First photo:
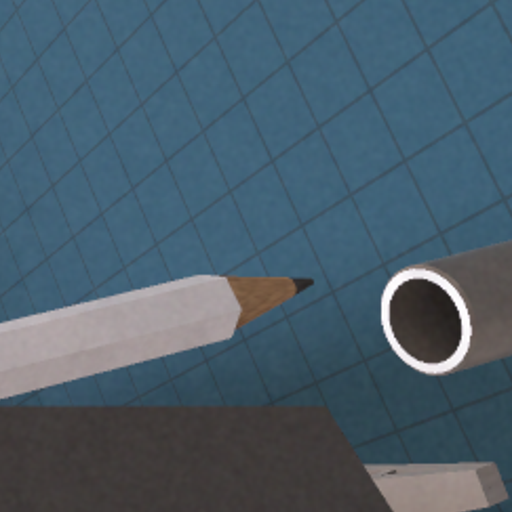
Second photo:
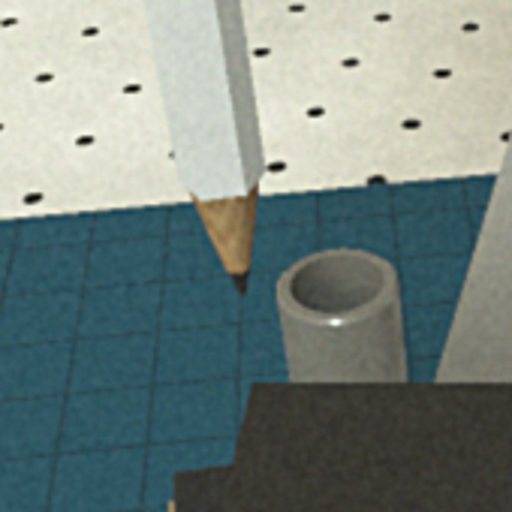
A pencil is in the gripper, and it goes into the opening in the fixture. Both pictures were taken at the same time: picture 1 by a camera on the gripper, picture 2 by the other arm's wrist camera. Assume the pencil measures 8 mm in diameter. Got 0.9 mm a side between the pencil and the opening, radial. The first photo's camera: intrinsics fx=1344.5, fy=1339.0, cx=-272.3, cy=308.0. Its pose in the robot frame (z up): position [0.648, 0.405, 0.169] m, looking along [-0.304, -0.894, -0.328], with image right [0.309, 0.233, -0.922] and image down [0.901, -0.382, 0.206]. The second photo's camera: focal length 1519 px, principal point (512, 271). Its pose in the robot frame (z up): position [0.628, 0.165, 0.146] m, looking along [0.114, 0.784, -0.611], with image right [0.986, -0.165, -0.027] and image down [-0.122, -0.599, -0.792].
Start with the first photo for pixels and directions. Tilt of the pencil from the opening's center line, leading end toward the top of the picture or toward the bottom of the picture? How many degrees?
0°
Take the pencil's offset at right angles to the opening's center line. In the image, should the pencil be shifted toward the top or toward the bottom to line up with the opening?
Toward the bottom
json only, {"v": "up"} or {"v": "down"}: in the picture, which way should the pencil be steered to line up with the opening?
{"v": "down"}
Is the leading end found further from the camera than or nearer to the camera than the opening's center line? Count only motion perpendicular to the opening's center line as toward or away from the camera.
Further
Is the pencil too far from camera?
Yes
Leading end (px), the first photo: (311, 281)
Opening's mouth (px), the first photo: (424, 321)
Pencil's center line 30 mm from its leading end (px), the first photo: (95, 336)
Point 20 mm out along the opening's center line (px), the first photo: (281, 360)
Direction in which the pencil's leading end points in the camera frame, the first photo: [0.92, -0.21, 0.33]
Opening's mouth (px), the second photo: (337, 283)
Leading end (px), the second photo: (242, 293)
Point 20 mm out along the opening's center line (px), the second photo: (316, 118)
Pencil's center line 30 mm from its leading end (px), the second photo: (195, 17)
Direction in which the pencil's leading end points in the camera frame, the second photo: [0.03, 0.79, 0.61]
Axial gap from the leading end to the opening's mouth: 5.4 mm
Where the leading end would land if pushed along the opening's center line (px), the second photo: (250, 336)
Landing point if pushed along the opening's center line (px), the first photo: (347, 272)
